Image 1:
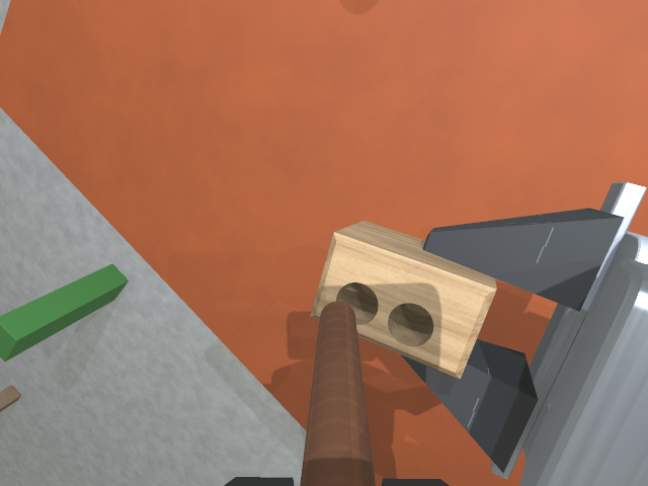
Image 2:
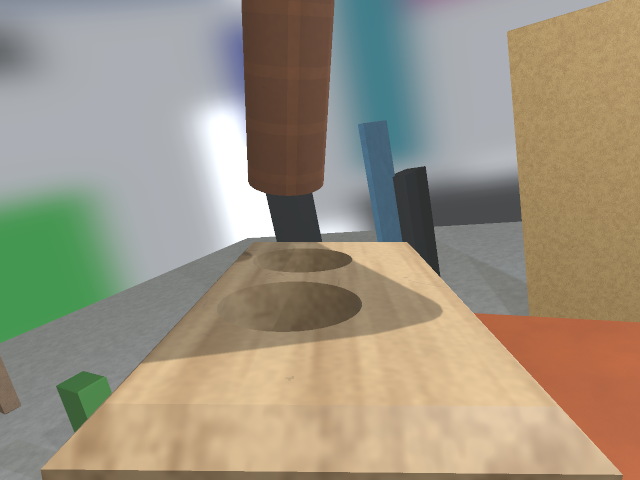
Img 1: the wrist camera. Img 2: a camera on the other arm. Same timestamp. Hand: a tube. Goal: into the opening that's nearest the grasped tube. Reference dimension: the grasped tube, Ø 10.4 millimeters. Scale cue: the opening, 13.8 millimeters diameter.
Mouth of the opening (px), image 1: [356, 303]
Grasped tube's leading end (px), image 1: [337, 318]
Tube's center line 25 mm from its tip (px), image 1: [337, 356]
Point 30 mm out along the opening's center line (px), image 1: [324, 338]
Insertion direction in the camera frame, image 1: [0.33, -0.16, 0.93]
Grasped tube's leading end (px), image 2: [286, 181]
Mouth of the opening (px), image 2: [302, 258]
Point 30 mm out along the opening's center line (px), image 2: [298, 21]
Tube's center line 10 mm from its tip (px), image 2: [287, 106]
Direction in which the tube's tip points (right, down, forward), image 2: [-0.06, 0.86, 0.50]
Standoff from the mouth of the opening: 0.0106 m
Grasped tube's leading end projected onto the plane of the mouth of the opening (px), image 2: [287, 255]
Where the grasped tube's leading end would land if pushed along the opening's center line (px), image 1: [348, 307]
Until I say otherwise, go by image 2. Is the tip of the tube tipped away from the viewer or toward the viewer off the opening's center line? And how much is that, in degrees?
18° away
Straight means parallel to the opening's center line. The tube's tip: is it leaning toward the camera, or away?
away
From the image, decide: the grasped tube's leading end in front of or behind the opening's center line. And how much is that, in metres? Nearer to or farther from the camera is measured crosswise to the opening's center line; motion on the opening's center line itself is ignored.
0.0025 m behind
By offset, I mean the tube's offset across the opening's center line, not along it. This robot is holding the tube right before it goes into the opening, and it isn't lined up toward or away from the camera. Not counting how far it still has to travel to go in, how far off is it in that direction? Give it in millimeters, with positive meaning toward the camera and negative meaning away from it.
-2.5 mm
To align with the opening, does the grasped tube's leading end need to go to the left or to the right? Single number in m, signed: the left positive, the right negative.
-0.0021
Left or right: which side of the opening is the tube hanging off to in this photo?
left
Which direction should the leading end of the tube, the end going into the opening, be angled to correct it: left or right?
right
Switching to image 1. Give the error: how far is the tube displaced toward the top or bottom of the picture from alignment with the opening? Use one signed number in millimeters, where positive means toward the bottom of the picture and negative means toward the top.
+1.6 mm
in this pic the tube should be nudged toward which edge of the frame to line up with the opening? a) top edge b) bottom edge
a
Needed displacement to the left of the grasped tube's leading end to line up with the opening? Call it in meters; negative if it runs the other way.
-0.0028
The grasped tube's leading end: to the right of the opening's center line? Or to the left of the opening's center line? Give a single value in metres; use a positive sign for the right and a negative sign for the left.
-0.0028
